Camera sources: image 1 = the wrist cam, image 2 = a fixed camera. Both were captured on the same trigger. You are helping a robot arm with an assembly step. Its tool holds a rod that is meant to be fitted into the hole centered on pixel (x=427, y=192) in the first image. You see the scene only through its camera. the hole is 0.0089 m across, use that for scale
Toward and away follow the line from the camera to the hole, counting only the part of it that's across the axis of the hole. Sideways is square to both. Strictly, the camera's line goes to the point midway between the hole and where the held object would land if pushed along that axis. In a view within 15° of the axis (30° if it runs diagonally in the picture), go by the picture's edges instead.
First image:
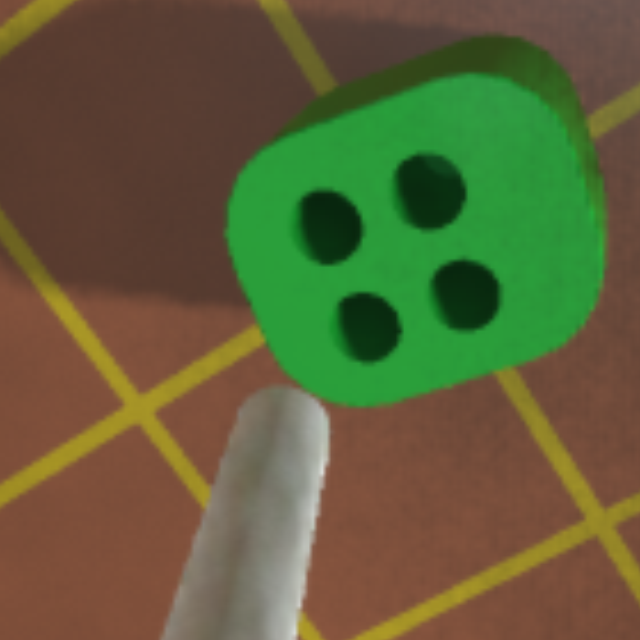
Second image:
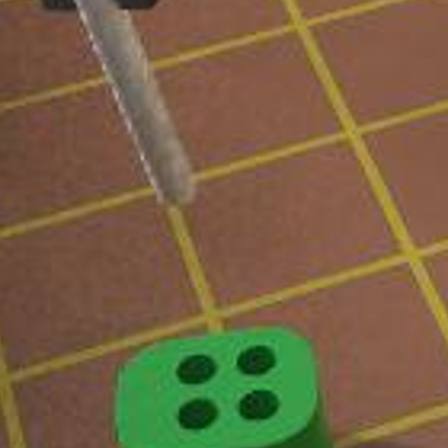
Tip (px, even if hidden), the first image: (283, 427)
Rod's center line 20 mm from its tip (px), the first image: (257, 532)
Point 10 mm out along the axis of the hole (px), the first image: (417, 213)
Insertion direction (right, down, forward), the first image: [0.11, -0.49, 0.87]
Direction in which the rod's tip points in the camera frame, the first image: [0.00, -0.48, 0.88]
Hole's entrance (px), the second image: (197, 414)
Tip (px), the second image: (179, 195)
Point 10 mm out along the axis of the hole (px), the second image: (188, 382)
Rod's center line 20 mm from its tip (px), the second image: (146, 115)
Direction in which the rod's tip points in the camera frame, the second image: [0.18, 0.70, 0.69]
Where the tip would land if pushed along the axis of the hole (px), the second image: (232, 394)
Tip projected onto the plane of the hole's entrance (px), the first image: (382, 246)
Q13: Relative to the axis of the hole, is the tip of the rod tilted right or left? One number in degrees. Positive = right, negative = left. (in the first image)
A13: -5
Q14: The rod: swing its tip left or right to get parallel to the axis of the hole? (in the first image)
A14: Right
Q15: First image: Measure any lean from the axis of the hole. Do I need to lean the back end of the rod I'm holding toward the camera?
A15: No.
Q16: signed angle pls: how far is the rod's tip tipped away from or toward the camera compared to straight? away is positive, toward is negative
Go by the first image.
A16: +3°
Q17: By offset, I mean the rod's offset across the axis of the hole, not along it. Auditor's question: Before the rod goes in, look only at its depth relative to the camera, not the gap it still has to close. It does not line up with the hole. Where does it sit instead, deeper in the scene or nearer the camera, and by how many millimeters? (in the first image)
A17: Deeper in the scene, 8 mm
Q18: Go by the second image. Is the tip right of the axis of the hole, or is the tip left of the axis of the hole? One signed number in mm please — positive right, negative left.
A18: 8
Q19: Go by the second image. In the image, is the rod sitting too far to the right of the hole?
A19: Yes
